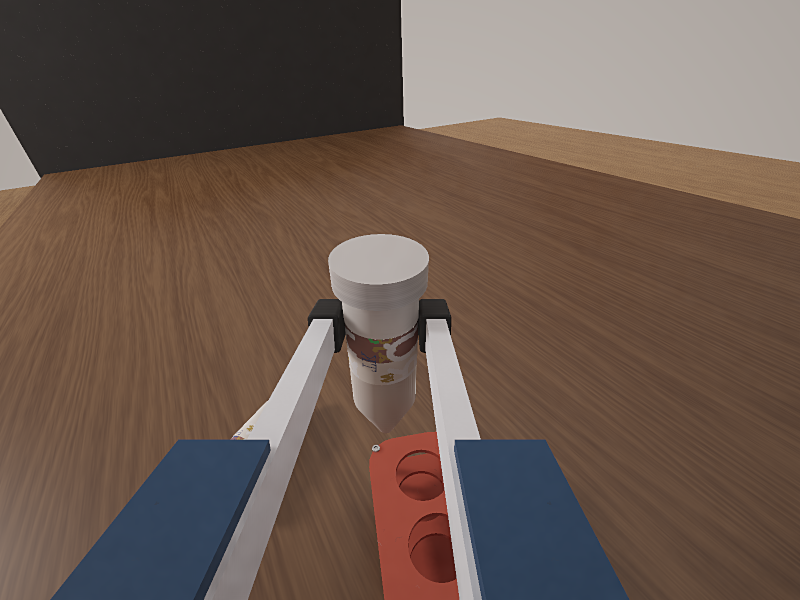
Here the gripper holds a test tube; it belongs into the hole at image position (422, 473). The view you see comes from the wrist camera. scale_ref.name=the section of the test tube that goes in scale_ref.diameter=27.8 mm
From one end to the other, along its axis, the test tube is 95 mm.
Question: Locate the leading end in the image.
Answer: (386, 427)
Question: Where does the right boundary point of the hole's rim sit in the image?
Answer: (448, 472)
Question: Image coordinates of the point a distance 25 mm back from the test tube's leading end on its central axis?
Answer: (384, 393)
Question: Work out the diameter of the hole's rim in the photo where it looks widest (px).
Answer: 54
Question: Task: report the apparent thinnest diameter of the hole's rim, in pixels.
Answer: 51
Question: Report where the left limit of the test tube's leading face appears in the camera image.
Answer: (378, 427)
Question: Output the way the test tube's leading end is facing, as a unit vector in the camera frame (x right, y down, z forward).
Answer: [0.00, 0.80, 0.59]
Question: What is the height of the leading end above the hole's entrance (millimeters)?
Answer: 51
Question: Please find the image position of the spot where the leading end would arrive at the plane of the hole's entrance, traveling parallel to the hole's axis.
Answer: (391, 484)
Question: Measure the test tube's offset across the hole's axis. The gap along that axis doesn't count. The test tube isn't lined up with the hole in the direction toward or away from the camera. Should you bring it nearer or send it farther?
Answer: Farther
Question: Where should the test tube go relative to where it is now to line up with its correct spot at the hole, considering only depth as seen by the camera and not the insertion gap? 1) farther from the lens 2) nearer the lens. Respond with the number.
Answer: 1
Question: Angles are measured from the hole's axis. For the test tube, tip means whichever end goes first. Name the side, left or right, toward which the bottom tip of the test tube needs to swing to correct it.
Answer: right
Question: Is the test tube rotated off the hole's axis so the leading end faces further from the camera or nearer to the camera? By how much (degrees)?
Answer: 2° further
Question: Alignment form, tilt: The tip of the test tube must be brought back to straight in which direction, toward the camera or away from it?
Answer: The tip must be brought back 2° toward the camera.
